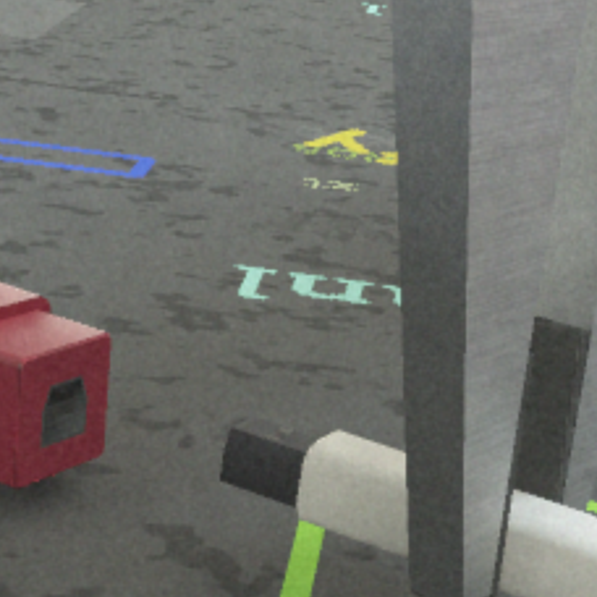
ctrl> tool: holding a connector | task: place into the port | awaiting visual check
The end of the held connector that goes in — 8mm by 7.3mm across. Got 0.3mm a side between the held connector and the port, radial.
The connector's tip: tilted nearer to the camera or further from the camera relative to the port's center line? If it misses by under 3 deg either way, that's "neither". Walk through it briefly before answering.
If it were straight, the connector would be seen about 59° from end-on
It's seen about 66° from end-on
Its back end leans 66 - 59 = 7° further from the camera, so its tip points nearer to the camera
Final answer: Nearer
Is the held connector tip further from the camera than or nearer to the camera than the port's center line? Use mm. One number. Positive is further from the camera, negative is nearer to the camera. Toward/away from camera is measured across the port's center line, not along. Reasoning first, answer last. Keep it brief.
Tip at (237, 446), port at (64, 410)
Gap along the axis ≈ 27.0 mm
Pushed straight in, it lands at (79, 391)
Its miss has a component of 8.0 px further from the camera
Scale that way ≈ 4.32 px/mm
Offset = 8.0 / 4.32 = 1.9 mm
Final answer: 1.9
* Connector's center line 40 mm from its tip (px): (513, 542)
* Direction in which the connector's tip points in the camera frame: [-0.88, -0.33, 0.35]
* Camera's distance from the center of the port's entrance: 26.6 cm
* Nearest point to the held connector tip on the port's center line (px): (222, 467)
